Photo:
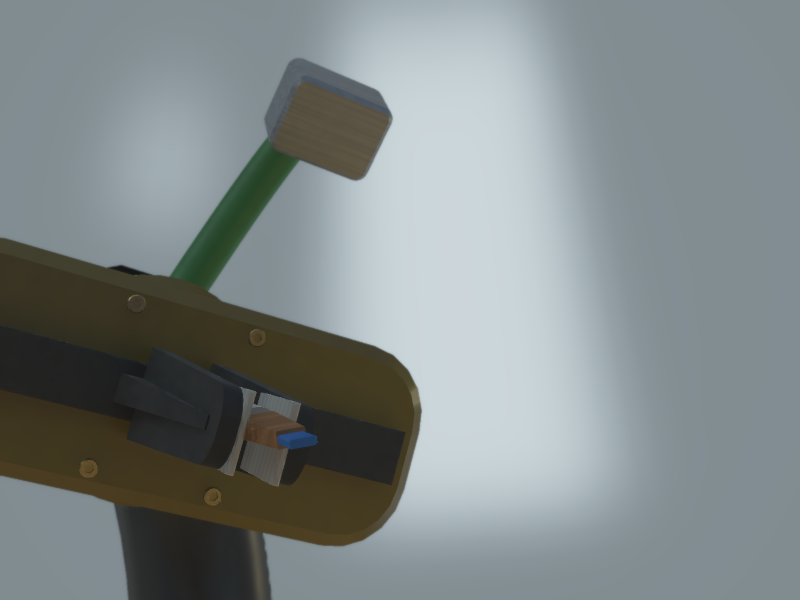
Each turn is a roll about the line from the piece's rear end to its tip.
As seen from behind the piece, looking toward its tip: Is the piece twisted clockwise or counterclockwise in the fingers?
clockwise
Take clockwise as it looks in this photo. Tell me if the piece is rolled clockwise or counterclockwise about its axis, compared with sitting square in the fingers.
counterclockwise
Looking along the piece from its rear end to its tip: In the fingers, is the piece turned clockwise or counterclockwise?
clockwise
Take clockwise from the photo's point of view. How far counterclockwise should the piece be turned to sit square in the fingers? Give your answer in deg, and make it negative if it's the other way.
-24
